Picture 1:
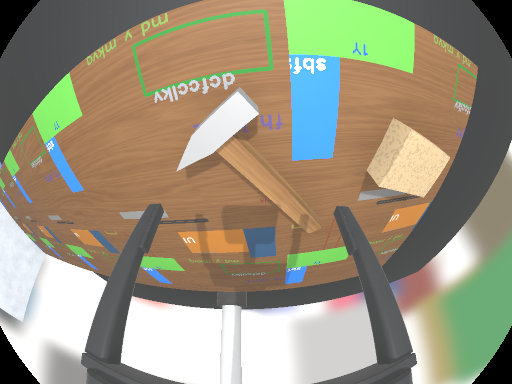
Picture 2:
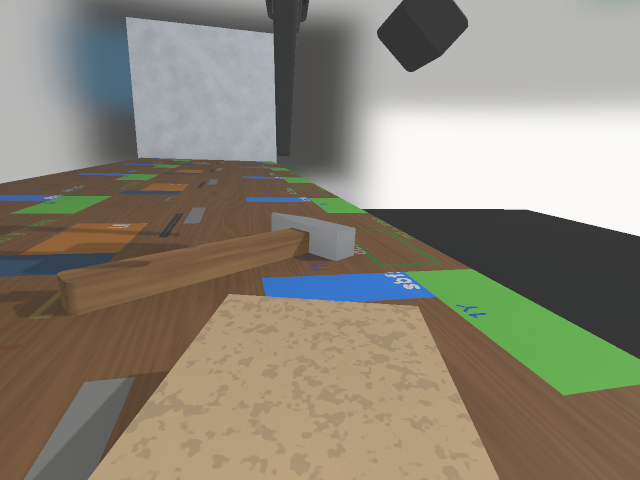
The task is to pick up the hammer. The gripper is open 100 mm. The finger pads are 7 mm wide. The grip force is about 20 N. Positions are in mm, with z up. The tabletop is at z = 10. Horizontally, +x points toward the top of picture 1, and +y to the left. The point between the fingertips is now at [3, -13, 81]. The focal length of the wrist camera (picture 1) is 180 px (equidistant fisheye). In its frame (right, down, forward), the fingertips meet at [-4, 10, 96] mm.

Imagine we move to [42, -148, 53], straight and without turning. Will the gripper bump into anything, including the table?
No

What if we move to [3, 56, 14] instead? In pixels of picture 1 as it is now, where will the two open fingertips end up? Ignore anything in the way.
[129, 156] and [227, 152]

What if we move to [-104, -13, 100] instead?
[201, 295] and [302, 295]

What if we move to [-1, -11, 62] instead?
[172, 190] and [321, 192]

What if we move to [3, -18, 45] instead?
[187, 170] and [325, 173]
